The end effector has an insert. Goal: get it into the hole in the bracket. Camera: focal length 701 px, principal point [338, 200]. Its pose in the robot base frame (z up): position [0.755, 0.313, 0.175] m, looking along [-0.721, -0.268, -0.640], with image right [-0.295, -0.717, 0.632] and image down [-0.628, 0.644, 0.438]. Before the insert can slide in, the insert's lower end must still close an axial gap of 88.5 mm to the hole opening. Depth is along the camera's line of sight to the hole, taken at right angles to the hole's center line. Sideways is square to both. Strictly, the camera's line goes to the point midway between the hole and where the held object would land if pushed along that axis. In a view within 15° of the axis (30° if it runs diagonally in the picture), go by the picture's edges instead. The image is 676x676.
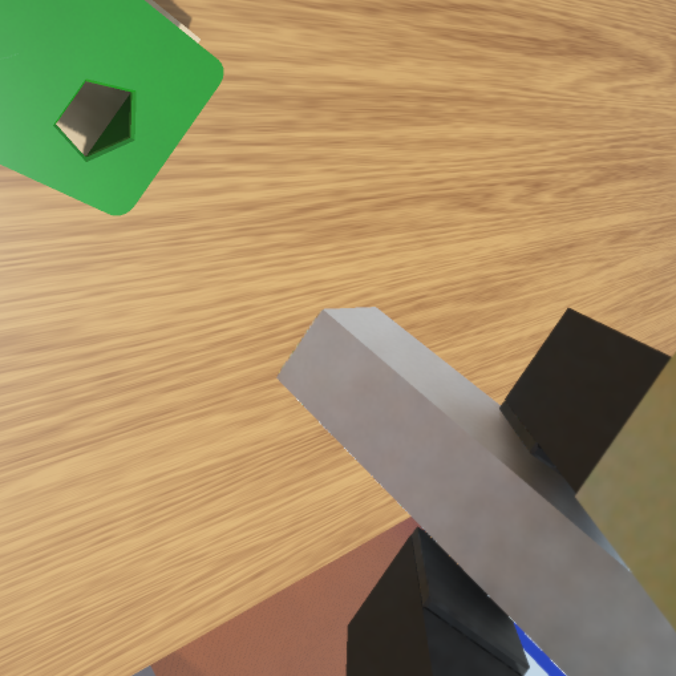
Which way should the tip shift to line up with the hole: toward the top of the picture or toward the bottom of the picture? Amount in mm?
3.4 mm up
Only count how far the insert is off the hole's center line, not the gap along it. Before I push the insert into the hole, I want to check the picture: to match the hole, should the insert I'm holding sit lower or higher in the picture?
higher
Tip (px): [326, 351]
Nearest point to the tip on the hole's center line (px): [349, 339]
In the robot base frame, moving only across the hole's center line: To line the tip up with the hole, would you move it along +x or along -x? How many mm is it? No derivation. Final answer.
2.0 mm -x
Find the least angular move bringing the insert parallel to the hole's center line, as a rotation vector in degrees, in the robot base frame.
[0, 0, 0]
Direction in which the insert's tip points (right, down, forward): [-0.64, -0.43, 0.64]
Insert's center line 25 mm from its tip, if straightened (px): [455, 470]
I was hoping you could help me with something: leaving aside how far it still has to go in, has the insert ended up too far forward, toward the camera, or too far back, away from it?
forward
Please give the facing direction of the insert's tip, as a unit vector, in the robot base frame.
[0.00, 0.01, -1.00]
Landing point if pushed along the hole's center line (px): [81, 124]
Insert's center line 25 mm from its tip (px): [456, 468]
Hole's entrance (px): [100, 120]
